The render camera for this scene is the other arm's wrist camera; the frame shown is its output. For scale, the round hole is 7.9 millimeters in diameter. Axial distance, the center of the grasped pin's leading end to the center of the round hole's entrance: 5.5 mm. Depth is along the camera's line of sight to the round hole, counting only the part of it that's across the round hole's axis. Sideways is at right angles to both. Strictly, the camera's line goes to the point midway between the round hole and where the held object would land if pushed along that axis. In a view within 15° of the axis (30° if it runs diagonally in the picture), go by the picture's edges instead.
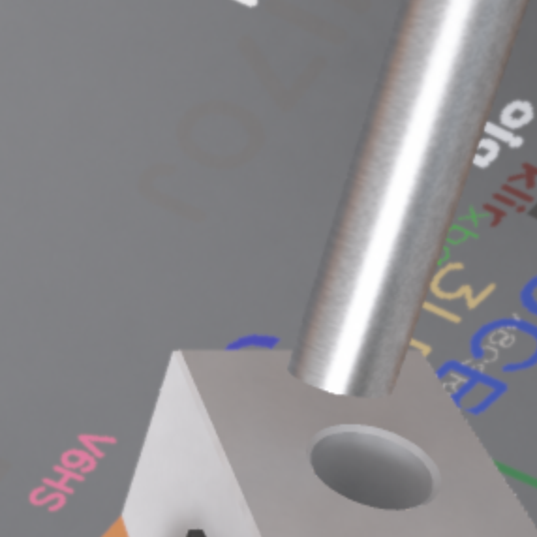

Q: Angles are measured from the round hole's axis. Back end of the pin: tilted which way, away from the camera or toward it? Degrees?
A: Away from the camera, 18°

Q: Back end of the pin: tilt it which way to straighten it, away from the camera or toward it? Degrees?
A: Toward the camera, 18°
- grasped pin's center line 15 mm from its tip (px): (413, 153)
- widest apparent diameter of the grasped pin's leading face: 108 px
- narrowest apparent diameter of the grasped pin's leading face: 28 px
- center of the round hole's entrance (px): (373, 465)
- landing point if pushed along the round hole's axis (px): (312, 440)
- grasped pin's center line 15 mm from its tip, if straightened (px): (425, 180)

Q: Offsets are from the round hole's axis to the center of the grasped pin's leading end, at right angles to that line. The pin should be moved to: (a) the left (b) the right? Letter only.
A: b

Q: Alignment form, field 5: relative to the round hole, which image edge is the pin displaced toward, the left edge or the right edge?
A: Left edge
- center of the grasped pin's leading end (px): (339, 378)

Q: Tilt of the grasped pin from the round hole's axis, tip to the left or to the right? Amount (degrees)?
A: right, 5 degrees
